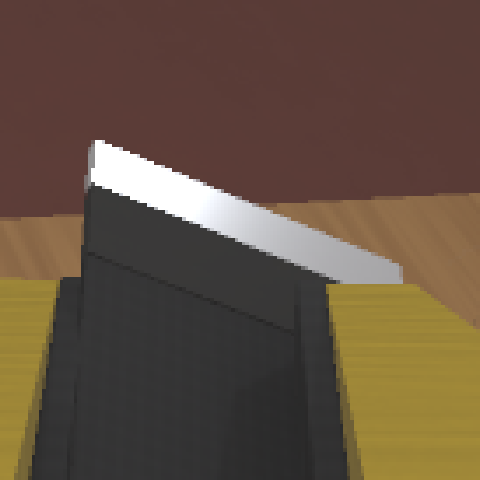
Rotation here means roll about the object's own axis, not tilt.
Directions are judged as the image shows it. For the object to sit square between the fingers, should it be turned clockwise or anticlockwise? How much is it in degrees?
29° anticlockwise

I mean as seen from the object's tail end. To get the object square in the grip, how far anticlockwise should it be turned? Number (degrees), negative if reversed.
29

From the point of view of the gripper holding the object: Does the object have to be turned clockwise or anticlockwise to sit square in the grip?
Anticlockwise

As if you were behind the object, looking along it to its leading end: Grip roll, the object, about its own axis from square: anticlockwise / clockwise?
Clockwise
